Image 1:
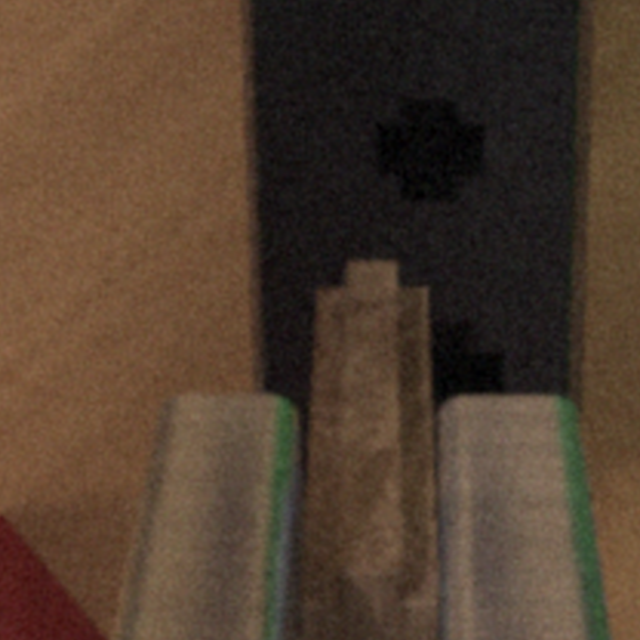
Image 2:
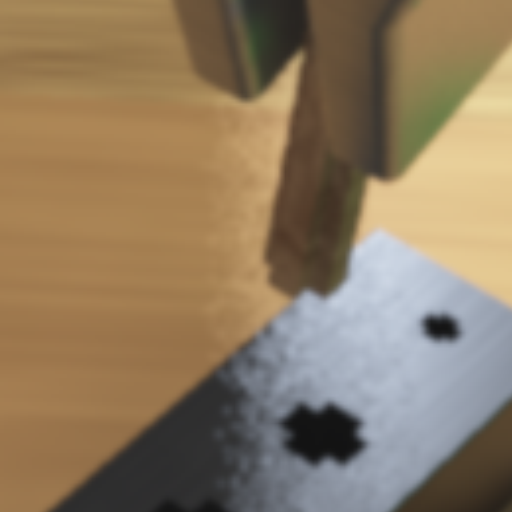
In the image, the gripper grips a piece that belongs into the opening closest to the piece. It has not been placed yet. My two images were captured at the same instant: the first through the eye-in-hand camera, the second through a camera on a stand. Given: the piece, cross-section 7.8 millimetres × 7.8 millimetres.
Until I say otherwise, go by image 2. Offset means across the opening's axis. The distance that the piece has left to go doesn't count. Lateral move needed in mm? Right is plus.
4.7 mm
